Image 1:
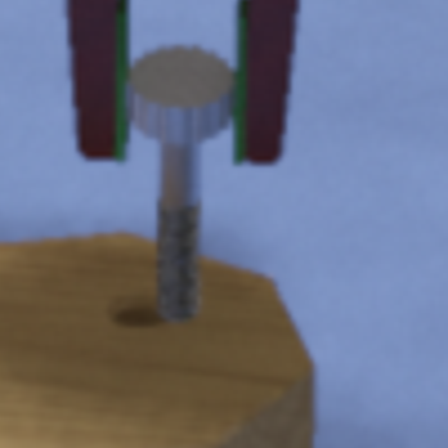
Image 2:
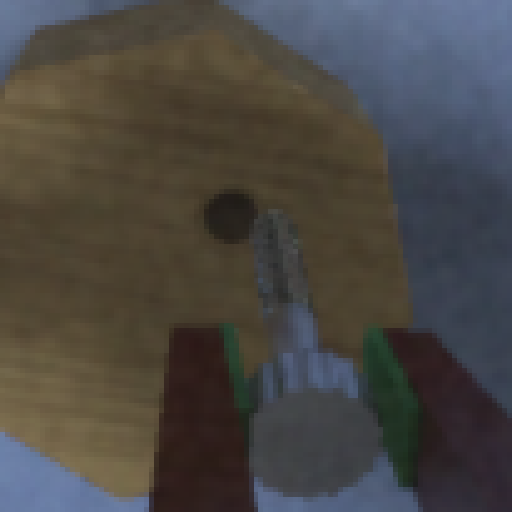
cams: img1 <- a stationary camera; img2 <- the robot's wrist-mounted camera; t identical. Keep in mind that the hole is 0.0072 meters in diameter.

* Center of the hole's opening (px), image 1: [140, 310]
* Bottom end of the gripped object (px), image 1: [177, 310]
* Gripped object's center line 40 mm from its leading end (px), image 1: [180, 79]
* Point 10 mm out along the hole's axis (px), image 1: [139, 247]
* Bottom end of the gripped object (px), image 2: [273, 230]
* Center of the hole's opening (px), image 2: [231, 220]
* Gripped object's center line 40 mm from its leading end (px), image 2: [310, 440]
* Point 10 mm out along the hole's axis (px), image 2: [236, 247]
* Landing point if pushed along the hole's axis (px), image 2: [272, 228]
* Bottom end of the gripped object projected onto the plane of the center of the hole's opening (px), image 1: [177, 314]
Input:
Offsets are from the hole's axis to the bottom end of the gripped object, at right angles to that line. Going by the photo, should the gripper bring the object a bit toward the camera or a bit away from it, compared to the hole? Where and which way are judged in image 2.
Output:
A bit toward the camera, 2.2 mm.
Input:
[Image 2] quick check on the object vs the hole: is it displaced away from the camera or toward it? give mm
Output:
away from the camera, 2.2 mm
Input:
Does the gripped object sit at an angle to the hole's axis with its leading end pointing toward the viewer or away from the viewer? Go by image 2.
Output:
Toward
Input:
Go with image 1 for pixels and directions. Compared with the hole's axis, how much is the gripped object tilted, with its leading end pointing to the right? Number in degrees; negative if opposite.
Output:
0
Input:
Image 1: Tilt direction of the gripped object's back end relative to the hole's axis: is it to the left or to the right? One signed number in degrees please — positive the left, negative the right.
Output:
0
